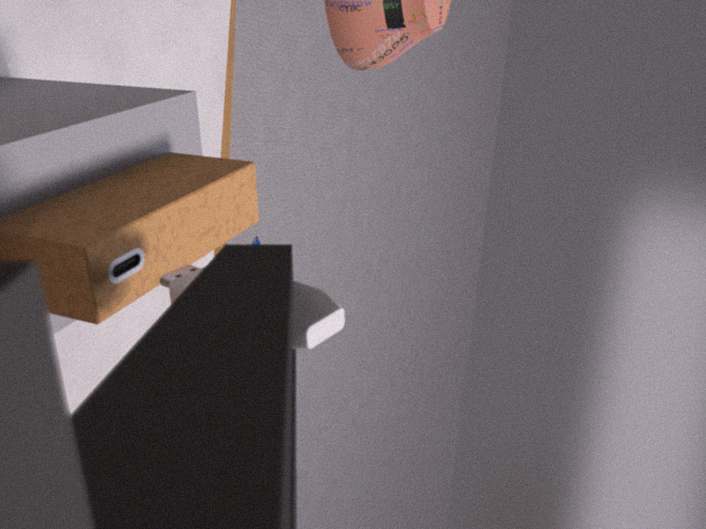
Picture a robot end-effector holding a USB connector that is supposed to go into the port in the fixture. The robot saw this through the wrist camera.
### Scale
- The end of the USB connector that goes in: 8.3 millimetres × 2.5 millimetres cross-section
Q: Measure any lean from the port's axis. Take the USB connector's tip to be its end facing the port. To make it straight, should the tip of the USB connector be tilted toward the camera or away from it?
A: The tip should be tilted 13° toward the camera.
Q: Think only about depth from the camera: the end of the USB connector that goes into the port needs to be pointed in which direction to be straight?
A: Toward the camera
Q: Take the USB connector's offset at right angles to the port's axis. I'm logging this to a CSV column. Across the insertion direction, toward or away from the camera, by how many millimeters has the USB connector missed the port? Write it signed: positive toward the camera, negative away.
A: -2.2
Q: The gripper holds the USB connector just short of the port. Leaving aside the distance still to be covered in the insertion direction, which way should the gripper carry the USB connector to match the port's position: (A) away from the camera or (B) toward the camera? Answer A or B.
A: B
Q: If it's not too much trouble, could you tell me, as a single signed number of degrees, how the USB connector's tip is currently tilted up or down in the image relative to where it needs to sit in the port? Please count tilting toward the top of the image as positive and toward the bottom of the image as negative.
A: +6°
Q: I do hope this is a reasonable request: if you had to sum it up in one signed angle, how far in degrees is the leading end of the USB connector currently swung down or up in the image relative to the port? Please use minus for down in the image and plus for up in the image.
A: +6°
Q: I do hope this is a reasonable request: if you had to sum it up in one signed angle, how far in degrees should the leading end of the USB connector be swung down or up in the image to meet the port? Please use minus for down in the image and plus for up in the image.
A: -6°
